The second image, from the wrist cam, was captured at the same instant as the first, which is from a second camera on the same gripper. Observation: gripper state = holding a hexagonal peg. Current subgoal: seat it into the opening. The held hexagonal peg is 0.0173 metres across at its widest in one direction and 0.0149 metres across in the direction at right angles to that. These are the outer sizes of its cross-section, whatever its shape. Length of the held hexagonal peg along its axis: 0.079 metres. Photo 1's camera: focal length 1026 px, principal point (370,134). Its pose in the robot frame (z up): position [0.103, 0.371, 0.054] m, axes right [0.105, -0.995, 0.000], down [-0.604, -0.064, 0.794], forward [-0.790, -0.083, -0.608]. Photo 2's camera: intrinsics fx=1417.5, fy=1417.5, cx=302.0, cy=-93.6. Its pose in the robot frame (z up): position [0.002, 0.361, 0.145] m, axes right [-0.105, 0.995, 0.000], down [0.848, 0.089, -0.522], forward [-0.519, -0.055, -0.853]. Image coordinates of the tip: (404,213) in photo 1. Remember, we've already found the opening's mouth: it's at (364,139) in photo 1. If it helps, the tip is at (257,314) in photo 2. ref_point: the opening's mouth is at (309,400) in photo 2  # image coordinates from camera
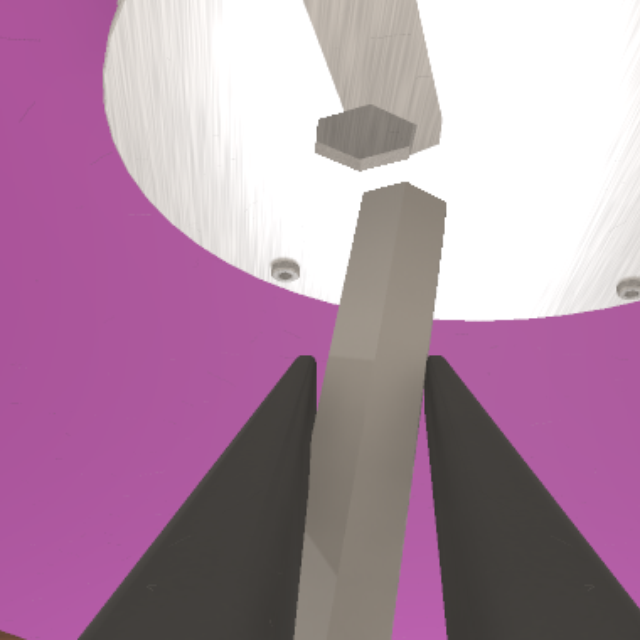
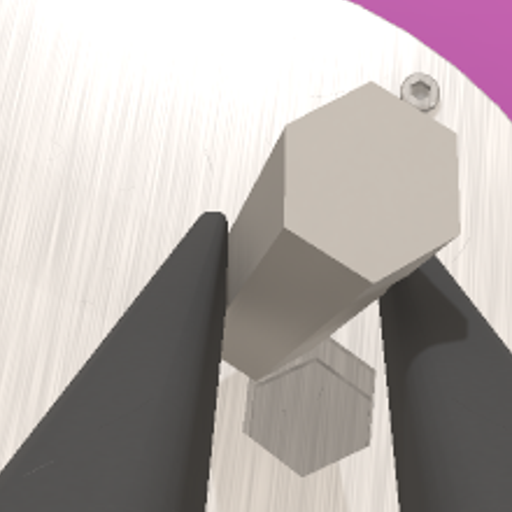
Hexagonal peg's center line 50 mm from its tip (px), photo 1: (360,473)
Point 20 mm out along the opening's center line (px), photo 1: (364,235)
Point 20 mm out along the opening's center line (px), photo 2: (310,364)
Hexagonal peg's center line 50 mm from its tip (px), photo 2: (317,244)
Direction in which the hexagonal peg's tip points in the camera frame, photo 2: [-0.15, 0.40, 0.90]
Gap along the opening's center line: 9.6 mm
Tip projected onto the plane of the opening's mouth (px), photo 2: (259,333)
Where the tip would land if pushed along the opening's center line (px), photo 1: (403,169)
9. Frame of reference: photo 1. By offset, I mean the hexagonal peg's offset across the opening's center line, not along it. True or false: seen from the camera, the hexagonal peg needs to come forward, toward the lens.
True
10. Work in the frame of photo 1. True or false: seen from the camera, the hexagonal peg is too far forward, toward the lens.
False
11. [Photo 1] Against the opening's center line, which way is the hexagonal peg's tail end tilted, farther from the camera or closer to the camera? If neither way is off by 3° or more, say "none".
Closer
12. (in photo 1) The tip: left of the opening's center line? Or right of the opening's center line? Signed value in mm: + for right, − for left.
6.9
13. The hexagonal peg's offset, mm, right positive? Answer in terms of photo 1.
6.9 mm
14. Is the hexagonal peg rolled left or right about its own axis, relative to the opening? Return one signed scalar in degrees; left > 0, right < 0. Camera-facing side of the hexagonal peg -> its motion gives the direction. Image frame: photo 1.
6
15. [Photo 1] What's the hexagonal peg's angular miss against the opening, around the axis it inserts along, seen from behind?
6 degrees counterclockwise
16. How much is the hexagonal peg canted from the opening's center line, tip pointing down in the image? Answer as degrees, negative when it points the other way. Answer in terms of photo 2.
-7
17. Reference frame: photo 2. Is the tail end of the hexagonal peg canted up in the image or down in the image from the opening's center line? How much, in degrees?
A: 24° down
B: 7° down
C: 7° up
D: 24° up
B
